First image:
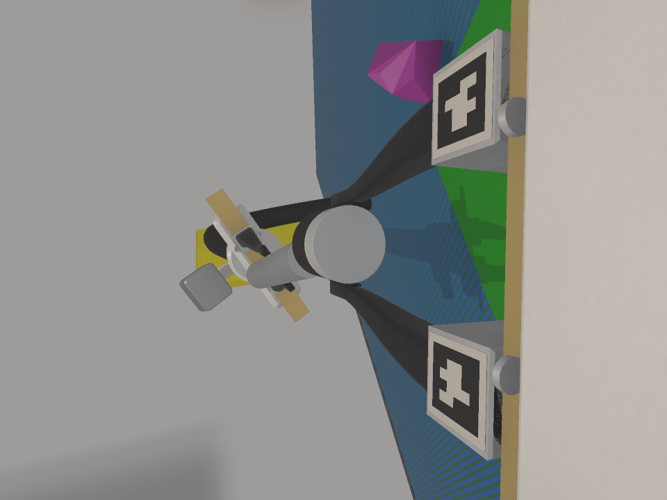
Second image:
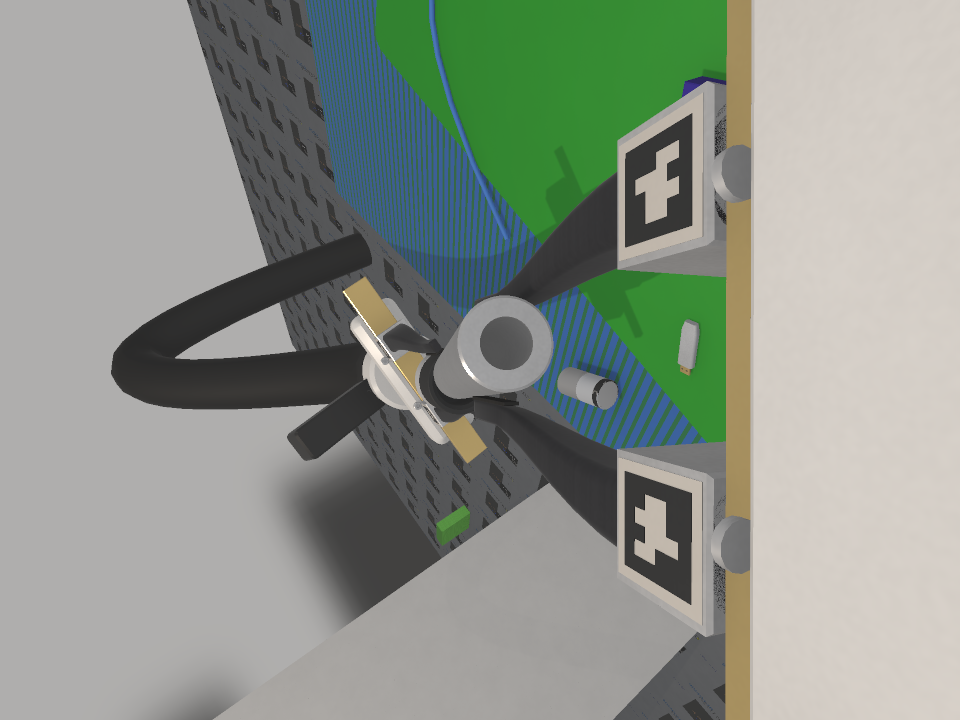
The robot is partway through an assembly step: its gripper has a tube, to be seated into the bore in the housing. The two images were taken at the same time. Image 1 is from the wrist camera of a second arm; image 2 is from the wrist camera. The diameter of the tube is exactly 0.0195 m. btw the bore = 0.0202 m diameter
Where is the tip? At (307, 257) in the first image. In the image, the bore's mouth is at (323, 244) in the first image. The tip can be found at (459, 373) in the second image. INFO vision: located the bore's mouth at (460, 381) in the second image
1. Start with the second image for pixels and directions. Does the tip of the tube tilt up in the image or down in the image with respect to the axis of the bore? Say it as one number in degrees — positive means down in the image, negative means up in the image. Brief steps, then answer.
Tip at (459, 373)
50 mm back along its center line: (475, 362)
If it were straight, that would be at (503, 377)
The difference has a component of 15.0 px up in the image
At about 3.46 px/mm, that's 15.0 / 3.46 = 4.3 mm
Its tail end leans asin(4.3 / 50) = 5° that way, so its tip points down in the image
=> 5

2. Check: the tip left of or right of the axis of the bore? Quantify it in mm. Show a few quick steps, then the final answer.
Tip at (459, 373), bore at (460, 381)
Gap along the axis ≈ 18.0 mm
Pushed straight in, it lands at (448, 372)
Its miss has a component of 12.0 px left
Scale that way ≈ 2.34 px/mm
Offset = 12.0 / 2.34 = 5.1 mm
=> left, 5.1 mm

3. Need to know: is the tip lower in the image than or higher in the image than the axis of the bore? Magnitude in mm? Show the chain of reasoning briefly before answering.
Tip at (459, 373), bore at (460, 381)
Gap along the axis ≈ 18.0 mm
Pushed straight in, it lands at (448, 372)
Its miss has a component of 9.8 px up in the image
Scale that way ≈ 2.41 px/mm
Offset = 9.8 / 2.41 = 4.1 mm
=> higher, 4.1 mm
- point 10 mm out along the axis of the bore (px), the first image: (316, 243)
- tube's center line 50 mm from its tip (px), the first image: (278, 268)
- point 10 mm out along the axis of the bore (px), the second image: (466, 382)
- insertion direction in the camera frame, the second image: [-0.30, 0.00, 0.95]
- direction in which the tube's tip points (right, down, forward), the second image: [-0.15, 0.08, 0.99]
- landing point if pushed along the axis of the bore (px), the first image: (319, 258)

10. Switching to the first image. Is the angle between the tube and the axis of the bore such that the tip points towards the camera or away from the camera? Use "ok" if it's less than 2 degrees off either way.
away

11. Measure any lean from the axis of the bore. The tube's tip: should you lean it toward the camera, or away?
toward
